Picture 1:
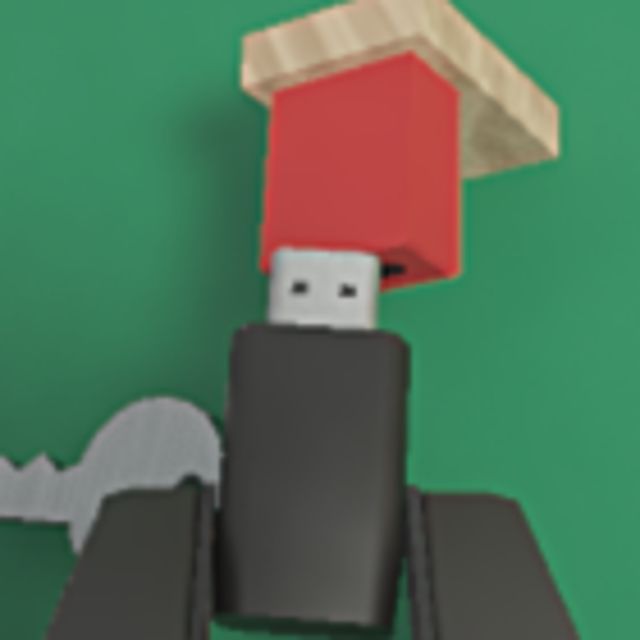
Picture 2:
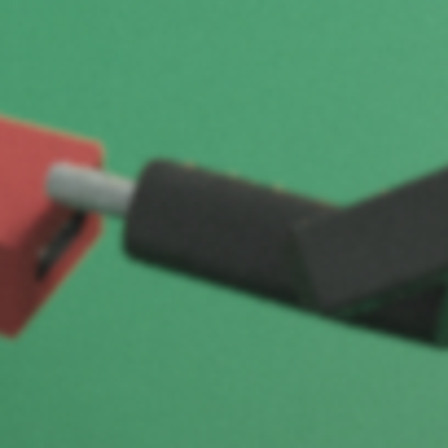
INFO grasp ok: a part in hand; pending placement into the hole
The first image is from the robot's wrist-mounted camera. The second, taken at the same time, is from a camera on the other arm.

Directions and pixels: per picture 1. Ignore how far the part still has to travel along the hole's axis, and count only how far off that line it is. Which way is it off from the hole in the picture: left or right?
Left

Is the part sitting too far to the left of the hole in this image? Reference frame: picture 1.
Yes

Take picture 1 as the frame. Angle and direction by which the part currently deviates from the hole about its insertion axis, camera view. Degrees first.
34.9° clockwise

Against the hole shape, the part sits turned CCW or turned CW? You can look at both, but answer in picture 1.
CW

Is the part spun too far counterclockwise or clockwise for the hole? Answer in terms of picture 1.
Clockwise

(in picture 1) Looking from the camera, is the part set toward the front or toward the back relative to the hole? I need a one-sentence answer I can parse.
It is set toward the front.

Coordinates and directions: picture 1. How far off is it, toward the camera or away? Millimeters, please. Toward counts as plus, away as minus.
+4.1 mm

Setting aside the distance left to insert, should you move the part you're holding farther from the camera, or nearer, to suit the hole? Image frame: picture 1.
Farther
